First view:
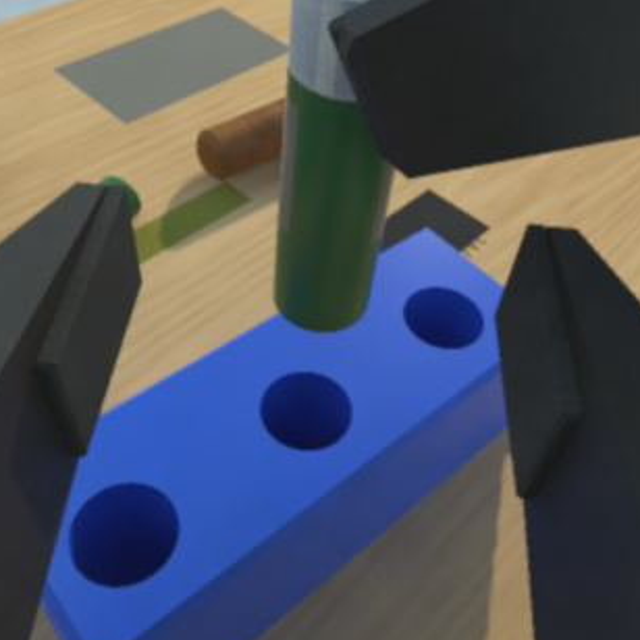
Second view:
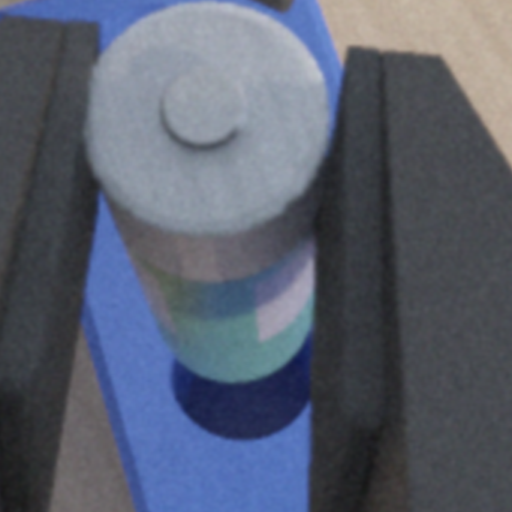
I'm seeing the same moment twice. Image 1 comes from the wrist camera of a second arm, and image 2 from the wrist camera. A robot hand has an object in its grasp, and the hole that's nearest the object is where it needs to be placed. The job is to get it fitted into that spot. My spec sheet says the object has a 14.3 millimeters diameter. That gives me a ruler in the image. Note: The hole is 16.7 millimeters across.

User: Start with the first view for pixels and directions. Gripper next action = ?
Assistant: It's lined up and straight, so slide it straight in.
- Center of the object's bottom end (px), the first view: [320, 297]
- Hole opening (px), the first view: [306, 409]
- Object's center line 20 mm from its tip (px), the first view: [334, 194]
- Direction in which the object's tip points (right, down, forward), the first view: [-0.09, 0.70, 0.71]
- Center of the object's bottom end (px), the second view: [233, 302]
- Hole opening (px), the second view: [242, 364]
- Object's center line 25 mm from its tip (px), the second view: [222, 229]
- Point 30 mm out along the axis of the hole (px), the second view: [233, 305]
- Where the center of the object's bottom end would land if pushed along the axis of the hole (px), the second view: [242, 362]
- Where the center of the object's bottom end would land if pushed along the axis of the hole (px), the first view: [305, 410]
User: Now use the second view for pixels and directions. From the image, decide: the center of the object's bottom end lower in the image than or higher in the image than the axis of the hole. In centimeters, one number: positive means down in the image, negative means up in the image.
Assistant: -0.02
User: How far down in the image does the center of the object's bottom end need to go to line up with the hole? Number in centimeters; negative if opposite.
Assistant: 0.02
